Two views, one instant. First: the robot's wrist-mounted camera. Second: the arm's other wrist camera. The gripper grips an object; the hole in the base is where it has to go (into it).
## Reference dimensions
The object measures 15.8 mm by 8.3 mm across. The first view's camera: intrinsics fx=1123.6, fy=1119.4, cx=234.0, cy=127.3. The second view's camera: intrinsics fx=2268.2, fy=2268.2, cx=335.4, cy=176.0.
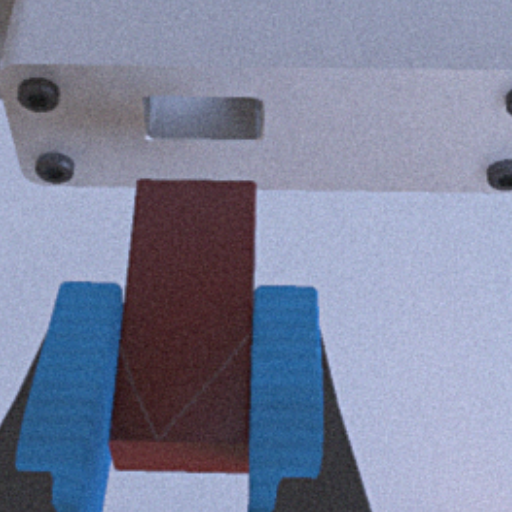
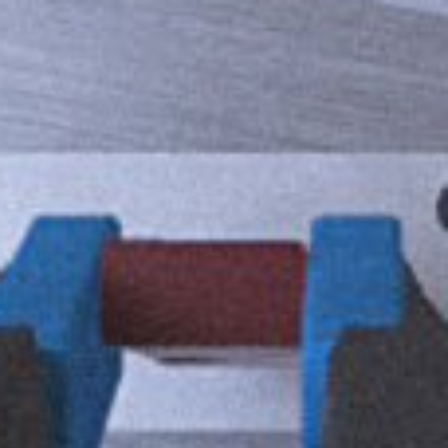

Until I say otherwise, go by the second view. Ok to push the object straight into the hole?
Yes. It's lined up and straight, so push it straight in.
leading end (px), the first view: (197, 198)
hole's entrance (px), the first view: (202, 119)
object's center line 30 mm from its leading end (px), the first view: (184, 406)
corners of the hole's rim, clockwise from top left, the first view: (141, 97), (262, 99), (261, 141), (146, 139)
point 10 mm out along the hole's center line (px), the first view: (199, 175)
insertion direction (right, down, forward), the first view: [0.03, -0.76, 0.64]
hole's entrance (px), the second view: (238, 316)
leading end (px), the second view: (230, 313)
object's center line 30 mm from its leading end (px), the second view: (208, 296)
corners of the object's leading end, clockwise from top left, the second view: (145, 268), (315, 269), (315, 358), (144, 358)
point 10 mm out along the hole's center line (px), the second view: (232, 312)
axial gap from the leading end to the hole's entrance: 14.0 mm
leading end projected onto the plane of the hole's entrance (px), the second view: (238, 319)
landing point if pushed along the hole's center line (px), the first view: (202, 118)
